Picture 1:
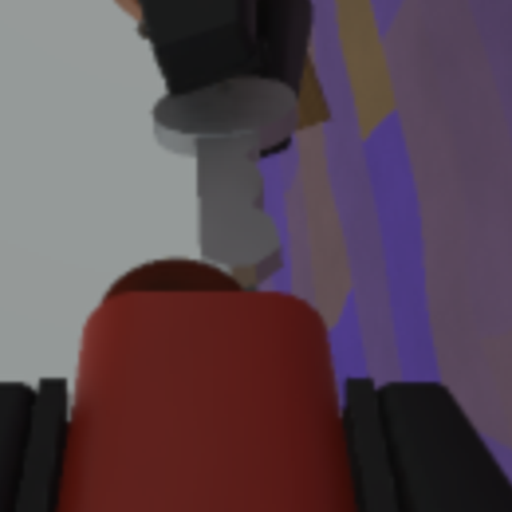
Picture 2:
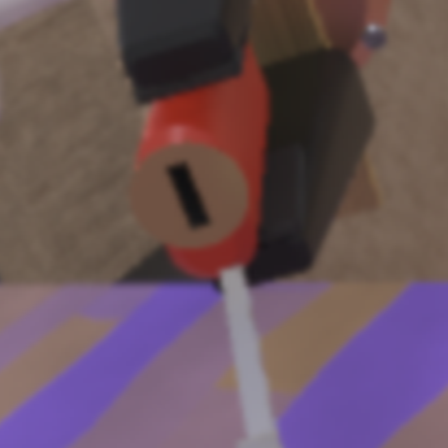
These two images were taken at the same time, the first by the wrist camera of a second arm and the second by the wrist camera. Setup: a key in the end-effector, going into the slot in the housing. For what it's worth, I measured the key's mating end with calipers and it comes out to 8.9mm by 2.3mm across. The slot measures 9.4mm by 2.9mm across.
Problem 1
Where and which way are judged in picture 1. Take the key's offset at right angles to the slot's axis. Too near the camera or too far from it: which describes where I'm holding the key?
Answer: Too far from it.
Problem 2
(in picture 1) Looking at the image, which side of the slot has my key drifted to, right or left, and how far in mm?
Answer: Right, 6.8 mm
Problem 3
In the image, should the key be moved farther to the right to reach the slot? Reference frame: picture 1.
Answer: No
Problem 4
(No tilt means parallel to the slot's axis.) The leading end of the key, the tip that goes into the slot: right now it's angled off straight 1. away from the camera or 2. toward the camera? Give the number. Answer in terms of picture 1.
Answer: 2
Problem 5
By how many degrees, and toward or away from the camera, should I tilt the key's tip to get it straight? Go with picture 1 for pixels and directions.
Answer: 10 degrees, away from the camera.
